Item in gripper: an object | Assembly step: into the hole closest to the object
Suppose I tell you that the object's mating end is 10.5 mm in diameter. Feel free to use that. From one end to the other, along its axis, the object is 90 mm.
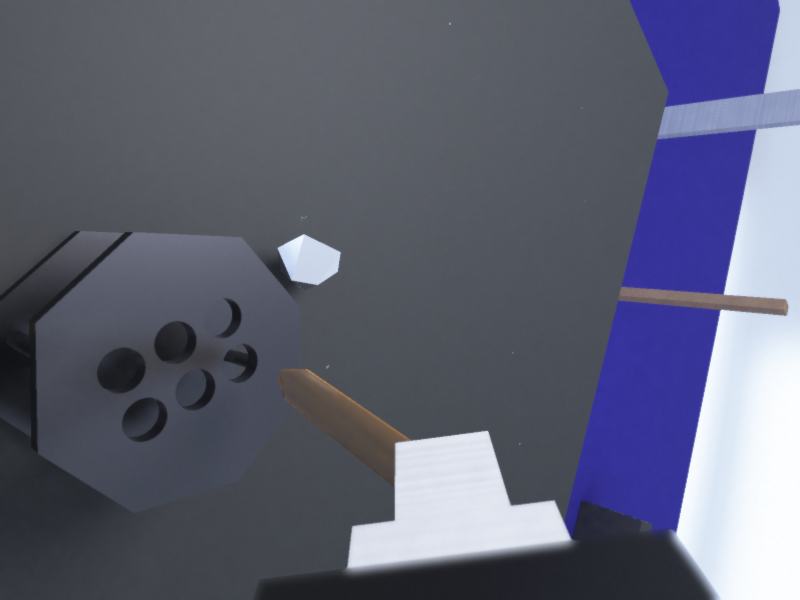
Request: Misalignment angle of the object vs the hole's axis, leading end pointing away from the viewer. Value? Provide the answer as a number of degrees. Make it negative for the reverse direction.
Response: 0
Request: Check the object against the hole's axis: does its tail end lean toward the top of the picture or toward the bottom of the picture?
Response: Down
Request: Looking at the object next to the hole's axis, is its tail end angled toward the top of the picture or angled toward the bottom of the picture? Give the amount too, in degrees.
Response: Down, 12°
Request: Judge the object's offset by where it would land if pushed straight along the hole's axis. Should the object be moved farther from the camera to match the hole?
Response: No
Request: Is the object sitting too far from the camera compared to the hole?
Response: Yes
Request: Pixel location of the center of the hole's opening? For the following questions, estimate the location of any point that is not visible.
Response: (240, 363)
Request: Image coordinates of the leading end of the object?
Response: (281, 373)
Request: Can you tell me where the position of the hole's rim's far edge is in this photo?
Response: (256, 368)
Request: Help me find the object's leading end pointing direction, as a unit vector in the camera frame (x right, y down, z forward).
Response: [-0.66, -0.27, 0.70]
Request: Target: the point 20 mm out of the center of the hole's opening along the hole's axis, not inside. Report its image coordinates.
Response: (278, 374)
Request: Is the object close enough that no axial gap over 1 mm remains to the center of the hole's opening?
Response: No
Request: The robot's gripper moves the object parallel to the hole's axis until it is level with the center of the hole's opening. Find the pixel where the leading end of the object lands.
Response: (249, 363)
